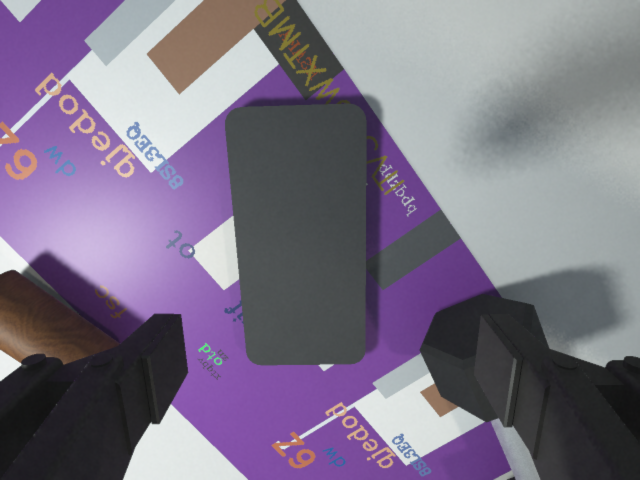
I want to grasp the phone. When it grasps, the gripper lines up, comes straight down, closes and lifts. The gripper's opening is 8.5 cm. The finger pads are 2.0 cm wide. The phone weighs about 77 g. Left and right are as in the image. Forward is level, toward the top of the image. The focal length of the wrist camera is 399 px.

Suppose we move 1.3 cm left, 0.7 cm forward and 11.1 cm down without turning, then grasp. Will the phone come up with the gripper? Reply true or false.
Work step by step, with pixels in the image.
Open fingertips: [229, 225] and [383, 224]
Their height above the table: 0.5 cm
Way in: clear.
The fingers overlap it by 0.4 cm from their tips.
Width at the pads: 7.1 cm
Once gripped, the pads press on it head-on.
Weight: about 77 g
Center of mass: [301, 245], 1.2 cm horizontally from the middle of where it's gripped
The pads can hold that.
Answer: true
